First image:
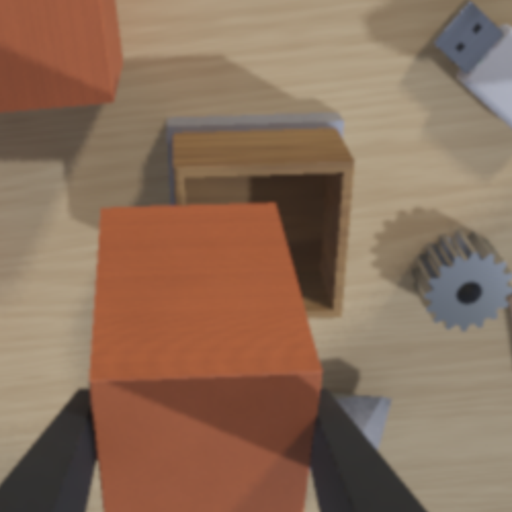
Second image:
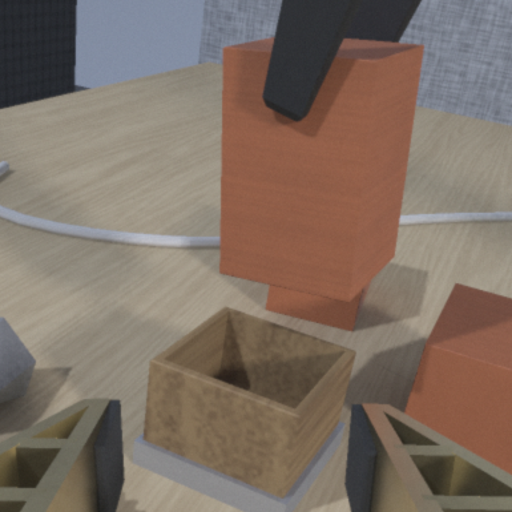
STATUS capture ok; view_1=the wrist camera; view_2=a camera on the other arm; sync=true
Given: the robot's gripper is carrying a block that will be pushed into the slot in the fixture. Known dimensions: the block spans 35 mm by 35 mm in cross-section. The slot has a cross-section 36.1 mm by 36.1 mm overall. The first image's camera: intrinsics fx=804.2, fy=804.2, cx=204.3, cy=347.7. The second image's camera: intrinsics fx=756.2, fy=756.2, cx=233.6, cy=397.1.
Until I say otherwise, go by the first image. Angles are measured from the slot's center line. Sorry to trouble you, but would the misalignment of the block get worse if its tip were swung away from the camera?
No
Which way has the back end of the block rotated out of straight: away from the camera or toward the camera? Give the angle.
Away from the camera, 6°
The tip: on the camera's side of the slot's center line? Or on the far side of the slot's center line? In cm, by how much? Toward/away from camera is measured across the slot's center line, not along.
Camera's side, 0.5 cm
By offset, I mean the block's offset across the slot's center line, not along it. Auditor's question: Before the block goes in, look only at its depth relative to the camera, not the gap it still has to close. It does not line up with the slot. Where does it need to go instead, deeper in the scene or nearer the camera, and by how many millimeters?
Deeper in the scene, 5 mm
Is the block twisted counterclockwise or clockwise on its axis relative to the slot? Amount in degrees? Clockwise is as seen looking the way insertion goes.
Clockwise, 1°
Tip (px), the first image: (188, 277)
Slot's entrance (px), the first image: (262, 247)
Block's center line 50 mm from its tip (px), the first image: (204, 445)
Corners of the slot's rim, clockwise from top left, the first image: (184, 177), (343, 172), (333, 310), (189, 315)
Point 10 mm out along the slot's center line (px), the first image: (266, 266)
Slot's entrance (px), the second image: (258, 354)
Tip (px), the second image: (309, 265)
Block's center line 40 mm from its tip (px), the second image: (322, 105)
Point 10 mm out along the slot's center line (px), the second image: (264, 320)
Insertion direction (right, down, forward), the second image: [-0.13, 0.84, 0.53]
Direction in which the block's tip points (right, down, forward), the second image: [-0.02, 0.85, 0.52]
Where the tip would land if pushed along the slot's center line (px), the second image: (296, 334)
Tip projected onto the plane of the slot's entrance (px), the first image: (187, 236)
